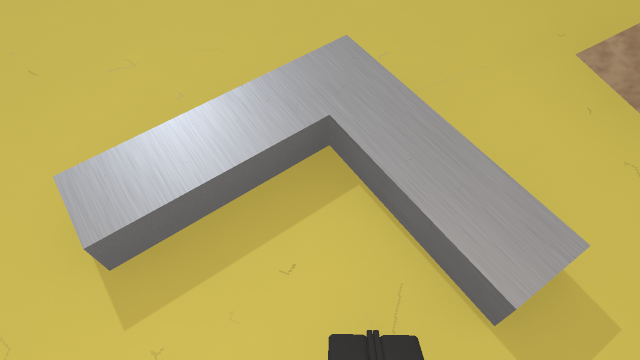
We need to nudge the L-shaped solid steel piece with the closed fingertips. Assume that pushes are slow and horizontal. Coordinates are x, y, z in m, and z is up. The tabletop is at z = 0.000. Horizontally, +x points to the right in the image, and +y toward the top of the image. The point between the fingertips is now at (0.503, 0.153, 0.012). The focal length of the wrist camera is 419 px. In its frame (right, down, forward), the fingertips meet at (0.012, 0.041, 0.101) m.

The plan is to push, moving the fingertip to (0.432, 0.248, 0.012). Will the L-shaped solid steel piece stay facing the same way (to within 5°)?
No

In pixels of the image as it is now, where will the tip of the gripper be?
(162, 76)

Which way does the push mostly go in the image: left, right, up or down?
up

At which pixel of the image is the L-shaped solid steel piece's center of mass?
(319, 158)
